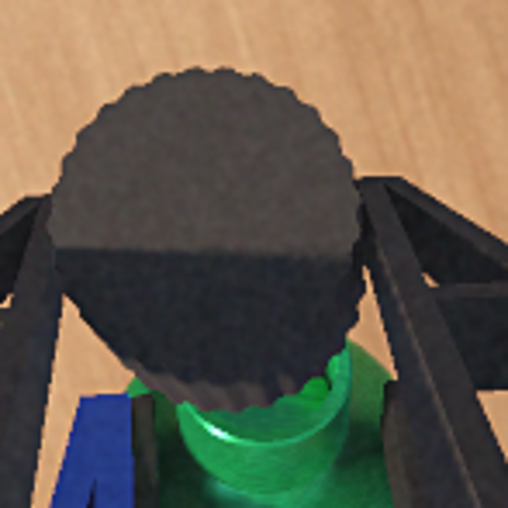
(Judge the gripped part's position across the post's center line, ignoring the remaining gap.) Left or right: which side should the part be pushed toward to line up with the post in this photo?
right
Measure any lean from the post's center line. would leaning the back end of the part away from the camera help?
yes
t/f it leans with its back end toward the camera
true
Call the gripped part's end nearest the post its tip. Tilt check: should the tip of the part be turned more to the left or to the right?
left
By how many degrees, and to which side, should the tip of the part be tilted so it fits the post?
5° to the left
